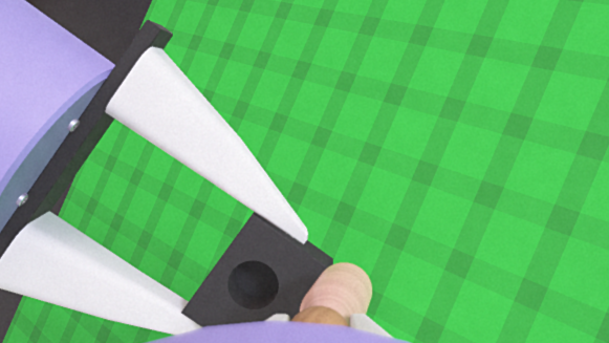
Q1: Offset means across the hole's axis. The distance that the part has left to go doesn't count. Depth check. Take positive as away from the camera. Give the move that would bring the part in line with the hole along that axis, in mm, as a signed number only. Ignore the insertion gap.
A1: +15.0
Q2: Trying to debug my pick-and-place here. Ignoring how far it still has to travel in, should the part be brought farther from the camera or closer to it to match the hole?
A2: Farther
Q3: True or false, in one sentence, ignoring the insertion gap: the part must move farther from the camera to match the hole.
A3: True, it must move farther from the camera.
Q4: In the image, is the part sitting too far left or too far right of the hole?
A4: Right
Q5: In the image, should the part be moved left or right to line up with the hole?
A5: Left
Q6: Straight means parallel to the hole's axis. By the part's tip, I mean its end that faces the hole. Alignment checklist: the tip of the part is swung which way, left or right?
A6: right
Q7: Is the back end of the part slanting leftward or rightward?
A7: It slants leftward.
